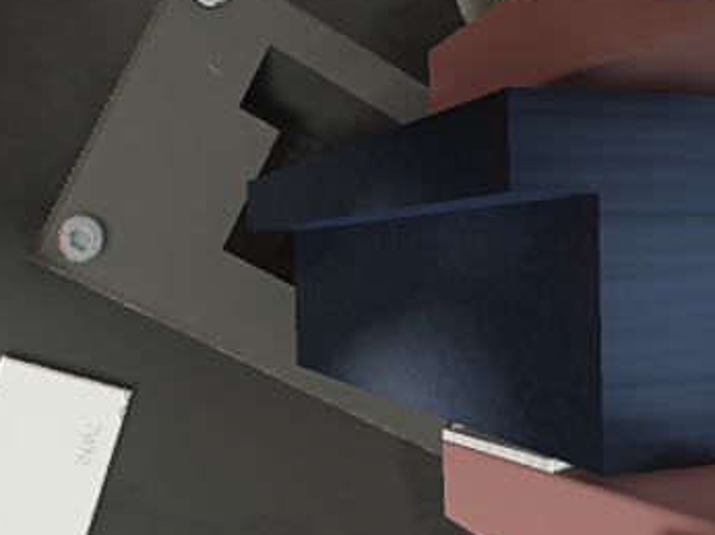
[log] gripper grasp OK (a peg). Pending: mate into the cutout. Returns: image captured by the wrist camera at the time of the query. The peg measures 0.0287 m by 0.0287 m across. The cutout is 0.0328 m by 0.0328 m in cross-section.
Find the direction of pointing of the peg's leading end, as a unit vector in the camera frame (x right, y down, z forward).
[-0.28, 0.00, 0.96]

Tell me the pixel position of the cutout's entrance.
(313, 183)

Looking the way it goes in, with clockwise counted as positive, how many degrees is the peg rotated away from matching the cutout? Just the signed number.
-28

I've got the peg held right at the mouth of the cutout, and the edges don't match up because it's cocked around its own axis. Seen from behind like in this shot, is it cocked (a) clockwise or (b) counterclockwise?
b

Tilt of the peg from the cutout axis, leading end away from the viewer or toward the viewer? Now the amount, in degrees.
0 deg

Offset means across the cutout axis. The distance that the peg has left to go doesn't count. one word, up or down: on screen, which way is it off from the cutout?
down

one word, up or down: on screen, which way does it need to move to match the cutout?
up

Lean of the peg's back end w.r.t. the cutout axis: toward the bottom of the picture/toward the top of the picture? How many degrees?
0 deg

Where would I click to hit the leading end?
(335, 272)

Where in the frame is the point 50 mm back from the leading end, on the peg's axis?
(524, 277)

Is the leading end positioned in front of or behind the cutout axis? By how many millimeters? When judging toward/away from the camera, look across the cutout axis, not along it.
behind, 0.9 mm

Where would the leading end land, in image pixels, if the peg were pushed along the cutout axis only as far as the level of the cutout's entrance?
(329, 272)

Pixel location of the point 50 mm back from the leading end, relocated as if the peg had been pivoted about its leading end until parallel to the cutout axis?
(524, 277)

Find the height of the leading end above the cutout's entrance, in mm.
2.6 mm

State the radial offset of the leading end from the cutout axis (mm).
14.7 mm
